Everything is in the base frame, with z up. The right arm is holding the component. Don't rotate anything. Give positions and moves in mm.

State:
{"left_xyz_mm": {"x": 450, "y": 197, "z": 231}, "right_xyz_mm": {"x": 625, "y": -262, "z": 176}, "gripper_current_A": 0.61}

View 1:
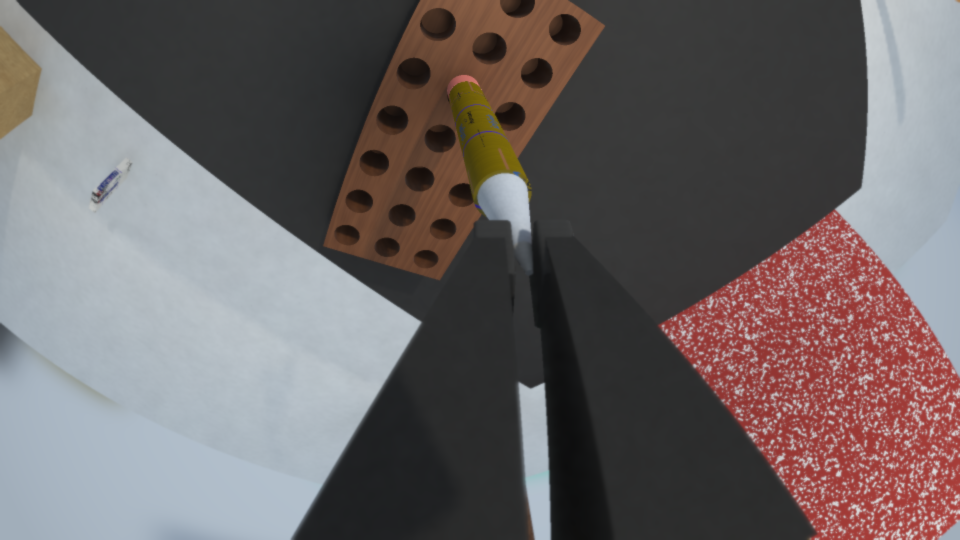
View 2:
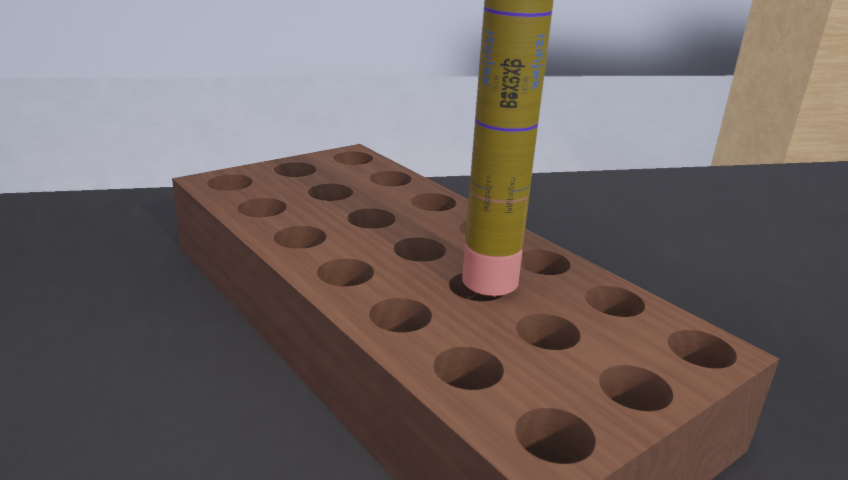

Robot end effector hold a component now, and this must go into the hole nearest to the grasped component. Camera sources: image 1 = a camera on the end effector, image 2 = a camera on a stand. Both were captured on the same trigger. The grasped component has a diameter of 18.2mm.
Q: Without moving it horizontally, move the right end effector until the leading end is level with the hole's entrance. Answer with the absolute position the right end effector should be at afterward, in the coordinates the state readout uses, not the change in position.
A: {"x": 625, "y": -262, "z": 174}
